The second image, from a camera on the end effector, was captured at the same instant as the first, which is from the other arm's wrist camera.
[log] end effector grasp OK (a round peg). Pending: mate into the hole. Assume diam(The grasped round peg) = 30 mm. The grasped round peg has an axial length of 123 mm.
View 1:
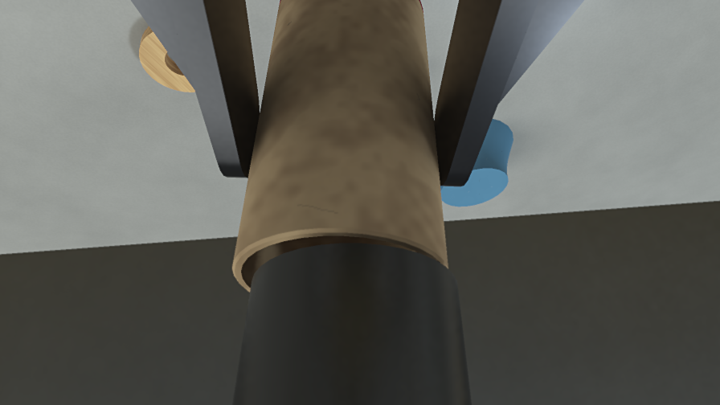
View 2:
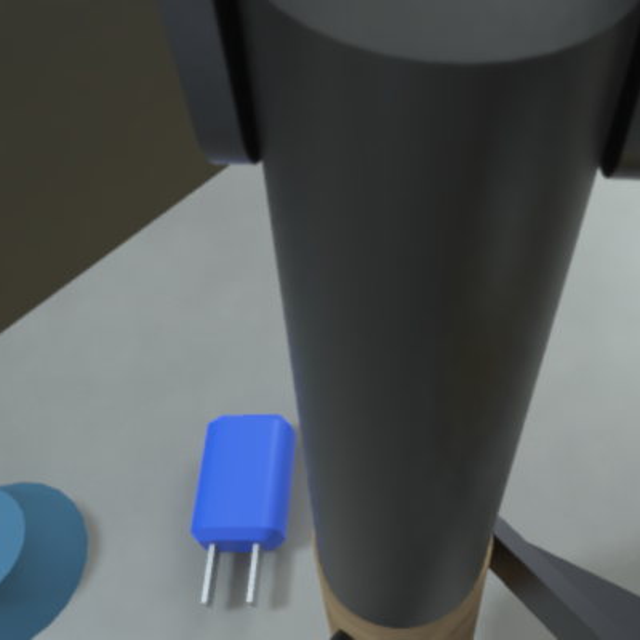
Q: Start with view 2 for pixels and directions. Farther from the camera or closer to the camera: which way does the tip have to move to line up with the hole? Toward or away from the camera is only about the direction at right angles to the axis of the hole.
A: farther
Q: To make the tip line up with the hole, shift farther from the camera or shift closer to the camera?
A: farther
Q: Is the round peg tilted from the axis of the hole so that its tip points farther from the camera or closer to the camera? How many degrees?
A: farther, 1.5°
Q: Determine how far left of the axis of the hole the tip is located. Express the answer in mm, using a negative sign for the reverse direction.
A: 0.1
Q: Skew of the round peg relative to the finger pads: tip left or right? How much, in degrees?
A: left, 1.5°
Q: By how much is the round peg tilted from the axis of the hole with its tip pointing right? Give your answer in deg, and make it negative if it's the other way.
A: -1.4
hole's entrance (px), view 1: (341, 281)
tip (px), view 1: (354, 292)
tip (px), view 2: (402, 539)
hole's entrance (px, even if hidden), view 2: (403, 529)
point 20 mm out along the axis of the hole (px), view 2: (403, 482)
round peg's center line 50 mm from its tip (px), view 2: (412, 408)
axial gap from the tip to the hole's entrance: 2.4 mm
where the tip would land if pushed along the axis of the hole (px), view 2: (402, 544)
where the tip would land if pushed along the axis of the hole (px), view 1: (355, 277)
